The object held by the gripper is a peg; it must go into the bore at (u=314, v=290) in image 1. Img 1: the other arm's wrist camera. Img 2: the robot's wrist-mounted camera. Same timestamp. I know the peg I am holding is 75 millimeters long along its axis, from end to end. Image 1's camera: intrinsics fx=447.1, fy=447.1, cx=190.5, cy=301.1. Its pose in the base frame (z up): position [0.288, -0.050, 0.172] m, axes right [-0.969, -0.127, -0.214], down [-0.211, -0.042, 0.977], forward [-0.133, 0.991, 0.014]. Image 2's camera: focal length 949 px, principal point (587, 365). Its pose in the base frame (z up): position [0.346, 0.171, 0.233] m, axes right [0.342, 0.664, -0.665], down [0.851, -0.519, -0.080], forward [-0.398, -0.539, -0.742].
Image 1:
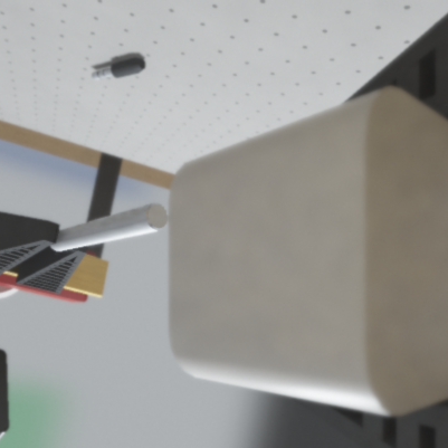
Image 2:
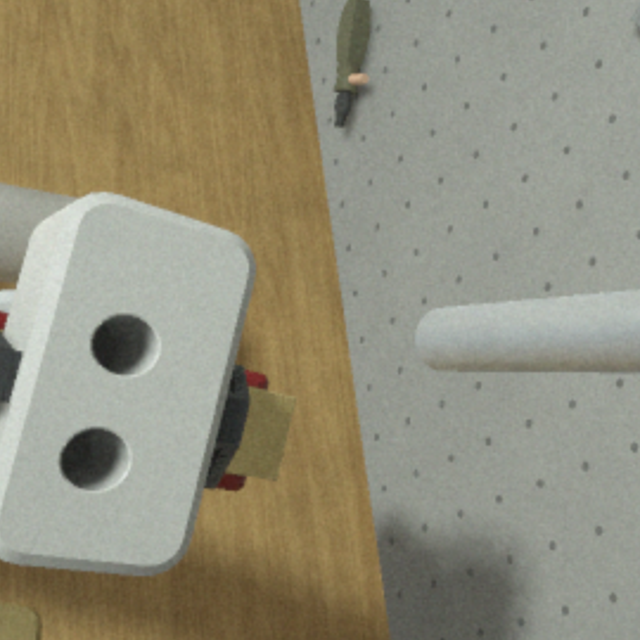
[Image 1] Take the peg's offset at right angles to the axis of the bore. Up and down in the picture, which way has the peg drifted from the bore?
Up
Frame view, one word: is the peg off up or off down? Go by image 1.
up
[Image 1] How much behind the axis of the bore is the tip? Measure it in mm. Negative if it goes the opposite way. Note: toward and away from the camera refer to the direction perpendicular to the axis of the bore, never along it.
10.2
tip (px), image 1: (158, 216)
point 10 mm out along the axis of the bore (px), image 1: (274, 290)
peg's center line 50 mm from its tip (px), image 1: (83, 234)
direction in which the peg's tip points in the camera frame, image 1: [0.65, 0.00, -0.76]
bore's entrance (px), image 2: (126, 345)
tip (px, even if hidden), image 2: (441, 339)
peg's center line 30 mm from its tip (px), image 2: (579, 334)
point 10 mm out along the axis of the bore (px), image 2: (142, 344)
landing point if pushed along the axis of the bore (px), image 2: (271, 346)
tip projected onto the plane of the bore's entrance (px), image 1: (331, 173)
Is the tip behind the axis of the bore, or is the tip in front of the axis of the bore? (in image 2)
behind
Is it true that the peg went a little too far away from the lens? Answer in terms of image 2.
Yes
